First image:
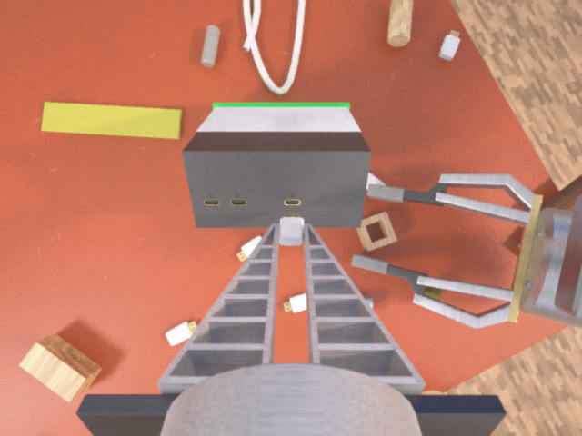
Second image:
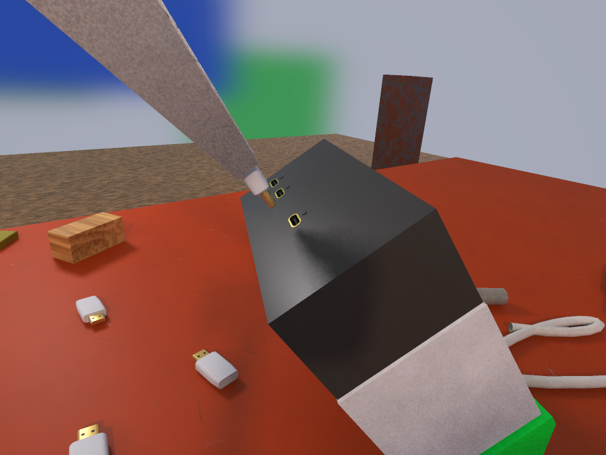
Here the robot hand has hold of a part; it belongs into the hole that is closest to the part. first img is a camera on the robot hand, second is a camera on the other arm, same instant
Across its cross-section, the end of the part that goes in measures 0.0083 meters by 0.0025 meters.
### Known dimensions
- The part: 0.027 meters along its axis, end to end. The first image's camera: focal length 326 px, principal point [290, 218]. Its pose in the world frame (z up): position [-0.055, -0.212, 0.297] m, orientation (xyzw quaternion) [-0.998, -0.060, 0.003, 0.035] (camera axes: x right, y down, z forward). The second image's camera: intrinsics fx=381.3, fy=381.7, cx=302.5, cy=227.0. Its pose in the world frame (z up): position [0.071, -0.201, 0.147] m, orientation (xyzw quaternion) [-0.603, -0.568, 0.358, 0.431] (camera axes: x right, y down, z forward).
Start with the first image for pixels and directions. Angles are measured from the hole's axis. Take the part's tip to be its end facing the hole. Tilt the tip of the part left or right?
Left
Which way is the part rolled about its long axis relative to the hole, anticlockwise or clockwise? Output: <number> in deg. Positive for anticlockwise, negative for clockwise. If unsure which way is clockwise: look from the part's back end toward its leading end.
0
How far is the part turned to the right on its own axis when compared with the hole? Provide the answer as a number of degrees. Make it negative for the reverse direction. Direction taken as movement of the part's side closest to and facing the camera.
0
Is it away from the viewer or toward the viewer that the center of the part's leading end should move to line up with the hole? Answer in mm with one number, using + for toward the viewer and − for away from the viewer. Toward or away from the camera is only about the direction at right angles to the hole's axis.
2.8
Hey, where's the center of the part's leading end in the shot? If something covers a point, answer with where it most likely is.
[292, 215]
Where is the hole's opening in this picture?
[292, 202]
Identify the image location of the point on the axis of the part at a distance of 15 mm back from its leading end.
[291, 229]
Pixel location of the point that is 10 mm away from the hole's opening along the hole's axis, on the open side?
[292, 210]
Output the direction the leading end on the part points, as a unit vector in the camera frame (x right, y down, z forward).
[0.04, -0.53, 0.85]
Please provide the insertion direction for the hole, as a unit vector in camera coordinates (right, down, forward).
[0.00, -0.53, 0.85]
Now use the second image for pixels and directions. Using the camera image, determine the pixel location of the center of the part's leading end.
[272, 203]
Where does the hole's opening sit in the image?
[294, 220]
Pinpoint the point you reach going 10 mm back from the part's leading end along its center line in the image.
[255, 180]
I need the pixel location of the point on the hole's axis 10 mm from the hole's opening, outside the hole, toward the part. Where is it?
[279, 199]
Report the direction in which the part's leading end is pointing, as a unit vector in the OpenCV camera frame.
[0.53, 0.75, 0.40]
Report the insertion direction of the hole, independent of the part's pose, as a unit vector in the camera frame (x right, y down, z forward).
[0.53, 0.73, 0.43]
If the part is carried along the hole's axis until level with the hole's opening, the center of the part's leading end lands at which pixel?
[288, 224]
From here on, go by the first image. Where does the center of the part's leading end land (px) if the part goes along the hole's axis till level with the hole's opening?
[292, 206]
